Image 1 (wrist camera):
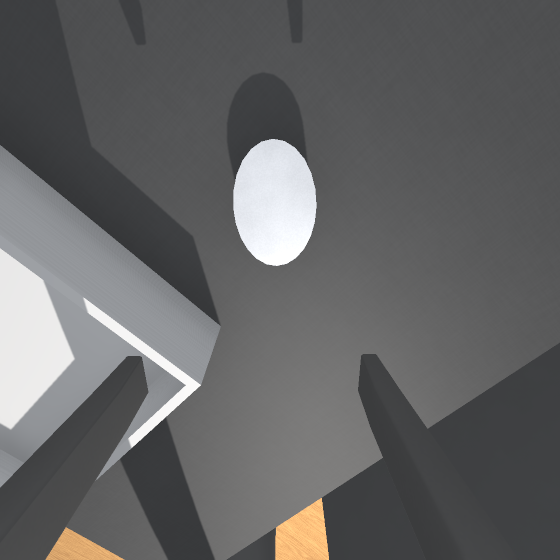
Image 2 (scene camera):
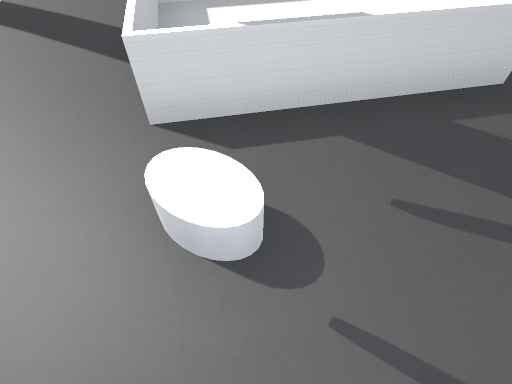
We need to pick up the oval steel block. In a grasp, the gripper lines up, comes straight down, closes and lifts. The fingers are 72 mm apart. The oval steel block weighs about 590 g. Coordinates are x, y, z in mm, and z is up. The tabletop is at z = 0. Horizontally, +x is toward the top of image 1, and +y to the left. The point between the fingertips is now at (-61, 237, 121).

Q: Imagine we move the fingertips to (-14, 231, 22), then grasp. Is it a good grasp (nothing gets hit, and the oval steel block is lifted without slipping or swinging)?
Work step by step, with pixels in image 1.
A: Open fingertips: (210, 197) and (337, 196)
Their height above the table: 22 mm
Way in: clear.
The fingers overlap it by 11 mm from their tips.
Width at the pads: 44 mm
Once gripped, the pads press on it head-on.
Weight: about 590 g
Center of mass: (275, 202), 4 mm horizontally from the middle of where it's gripped
The pads can hold that.
Answer: Yes

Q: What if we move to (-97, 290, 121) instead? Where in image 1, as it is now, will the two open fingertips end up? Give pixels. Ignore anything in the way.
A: (18, 456) and (209, 455)

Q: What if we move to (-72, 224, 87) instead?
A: (208, 350) and (370, 348)

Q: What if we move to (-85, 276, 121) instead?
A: (48, 430) and (247, 429)

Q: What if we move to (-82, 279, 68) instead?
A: (108, 344) and (249, 343)

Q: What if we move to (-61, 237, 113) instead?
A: (153, 361) and (354, 359)

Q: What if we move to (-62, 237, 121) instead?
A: (146, 379) and (359, 377)

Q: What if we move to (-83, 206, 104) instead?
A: (246, 396) and (423, 394)

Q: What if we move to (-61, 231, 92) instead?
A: (187, 332) and (360, 331)
